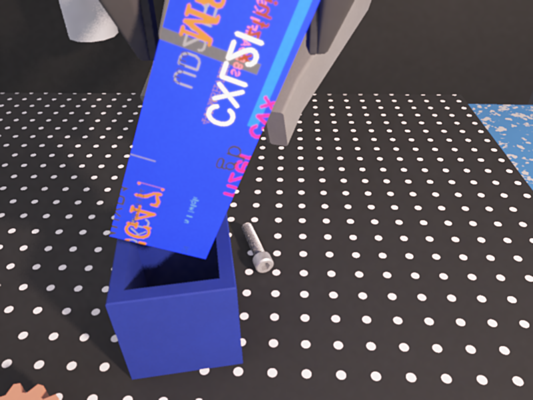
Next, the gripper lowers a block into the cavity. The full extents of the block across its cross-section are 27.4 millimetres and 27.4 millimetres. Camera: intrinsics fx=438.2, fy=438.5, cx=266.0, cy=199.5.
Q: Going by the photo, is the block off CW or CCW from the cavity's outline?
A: It's off 5° CW.
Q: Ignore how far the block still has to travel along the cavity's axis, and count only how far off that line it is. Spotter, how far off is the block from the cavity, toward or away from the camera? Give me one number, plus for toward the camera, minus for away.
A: -2.6 mm
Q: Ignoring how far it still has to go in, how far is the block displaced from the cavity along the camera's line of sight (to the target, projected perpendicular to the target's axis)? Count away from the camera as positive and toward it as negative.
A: +2.6 mm
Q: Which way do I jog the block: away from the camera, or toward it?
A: toward
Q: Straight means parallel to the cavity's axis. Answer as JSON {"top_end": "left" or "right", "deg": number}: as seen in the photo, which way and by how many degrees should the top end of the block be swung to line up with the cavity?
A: {"top_end": "left", "deg": 22}
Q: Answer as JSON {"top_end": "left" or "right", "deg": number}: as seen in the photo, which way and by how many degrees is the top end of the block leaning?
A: {"top_end": "right", "deg": 22}
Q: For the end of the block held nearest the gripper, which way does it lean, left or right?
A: right
